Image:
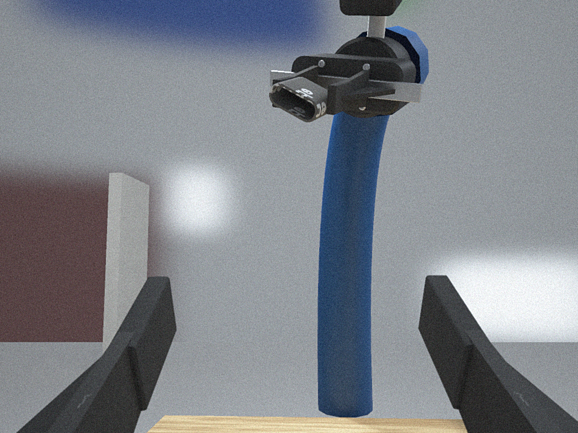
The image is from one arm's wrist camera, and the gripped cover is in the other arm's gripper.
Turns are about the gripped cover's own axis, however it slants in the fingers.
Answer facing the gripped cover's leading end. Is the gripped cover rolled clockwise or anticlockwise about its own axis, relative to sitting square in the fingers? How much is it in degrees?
21° clockwise
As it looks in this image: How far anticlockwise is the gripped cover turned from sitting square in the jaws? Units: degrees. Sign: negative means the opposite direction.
-21
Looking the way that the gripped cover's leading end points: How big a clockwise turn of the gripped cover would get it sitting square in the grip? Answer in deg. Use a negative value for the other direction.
21
